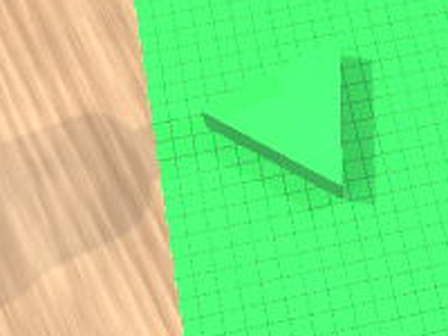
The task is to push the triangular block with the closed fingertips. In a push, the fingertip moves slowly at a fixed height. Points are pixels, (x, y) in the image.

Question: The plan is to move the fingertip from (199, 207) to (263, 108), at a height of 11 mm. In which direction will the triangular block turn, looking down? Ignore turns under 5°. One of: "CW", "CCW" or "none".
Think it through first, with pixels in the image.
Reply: In the image, it goes mostly up.
The center of mass is at (295, 117).
The push's line passes left of the center of mass.
Pushing up, left of the center of mass, turns it clockwise.
Answer: CW
